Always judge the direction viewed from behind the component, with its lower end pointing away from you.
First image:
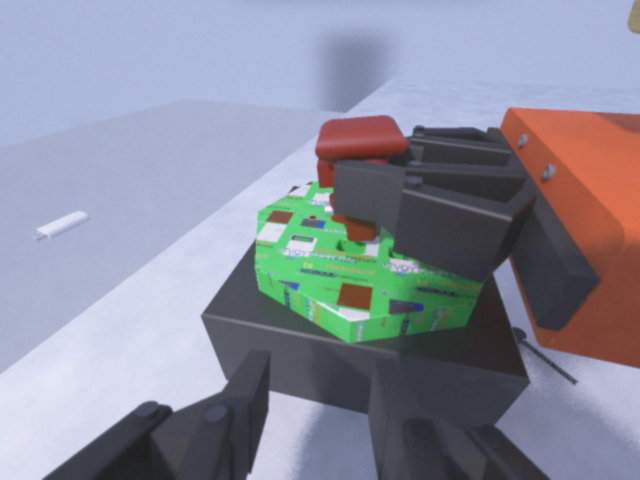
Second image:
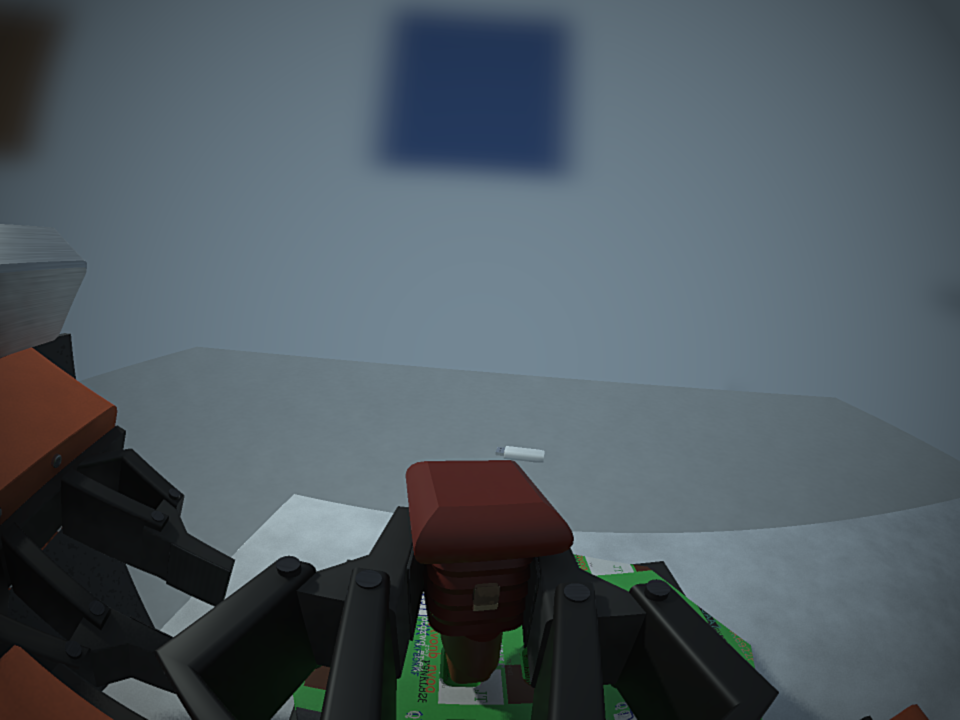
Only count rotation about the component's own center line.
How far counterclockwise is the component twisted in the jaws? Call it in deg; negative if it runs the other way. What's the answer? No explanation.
13.0
